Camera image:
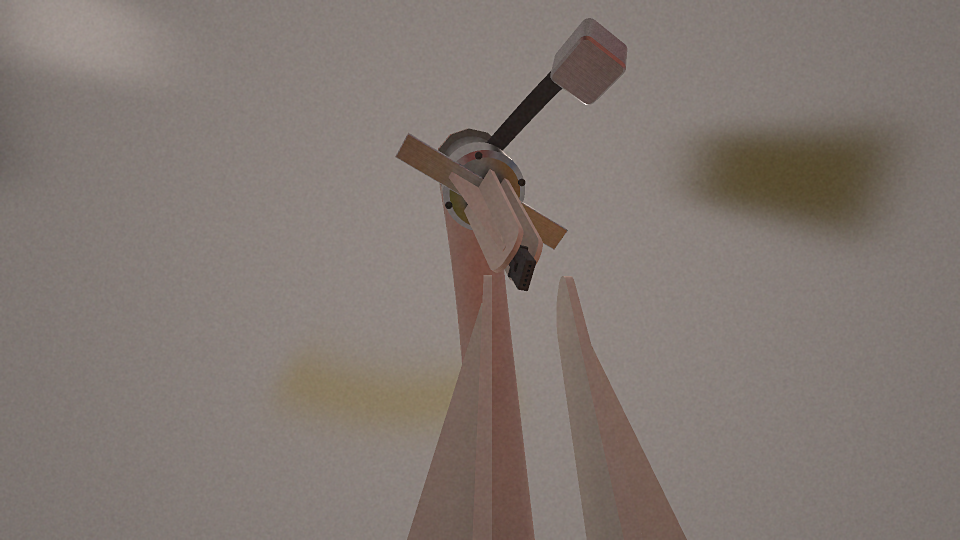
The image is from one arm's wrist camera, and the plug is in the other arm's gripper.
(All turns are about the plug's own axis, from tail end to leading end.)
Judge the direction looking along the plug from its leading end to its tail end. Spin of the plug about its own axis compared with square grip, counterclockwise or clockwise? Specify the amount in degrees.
18° counterclockwise

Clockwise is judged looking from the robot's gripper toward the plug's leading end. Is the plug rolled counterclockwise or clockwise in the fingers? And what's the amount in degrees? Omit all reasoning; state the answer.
18° clockwise

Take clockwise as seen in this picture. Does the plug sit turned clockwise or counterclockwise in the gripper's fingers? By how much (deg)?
18° counterclockwise
